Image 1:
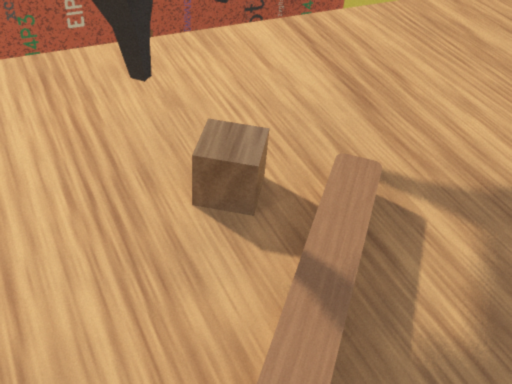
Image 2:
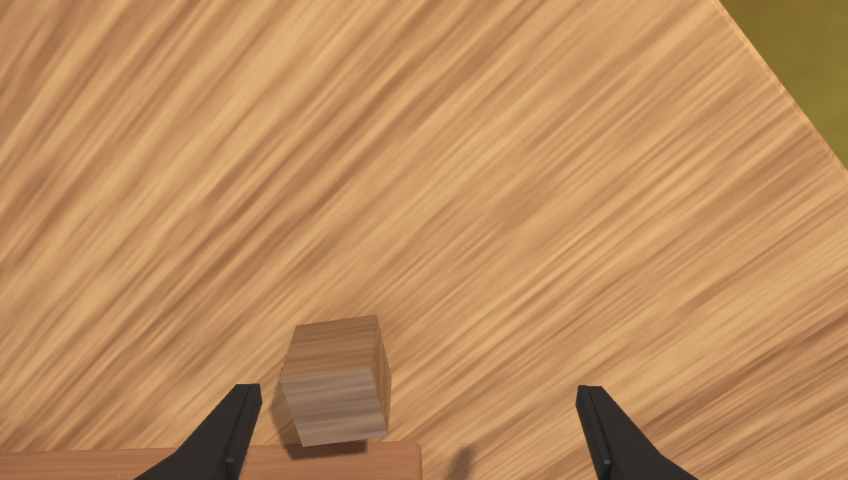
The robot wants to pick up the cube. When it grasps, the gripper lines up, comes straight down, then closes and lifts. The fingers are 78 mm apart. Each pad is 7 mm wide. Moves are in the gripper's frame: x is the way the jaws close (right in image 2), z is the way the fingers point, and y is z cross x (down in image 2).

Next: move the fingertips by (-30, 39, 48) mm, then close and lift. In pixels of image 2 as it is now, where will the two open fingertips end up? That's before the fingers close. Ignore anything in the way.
(218, 383) and (446, 384)

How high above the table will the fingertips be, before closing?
11 mm

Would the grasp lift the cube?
Yes

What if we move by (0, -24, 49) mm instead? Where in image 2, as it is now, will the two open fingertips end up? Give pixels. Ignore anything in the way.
(289, 219) and (550, 220)

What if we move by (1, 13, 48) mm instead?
(301, 323) and (541, 324)

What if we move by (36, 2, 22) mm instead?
(409, 344) and (687, 346)
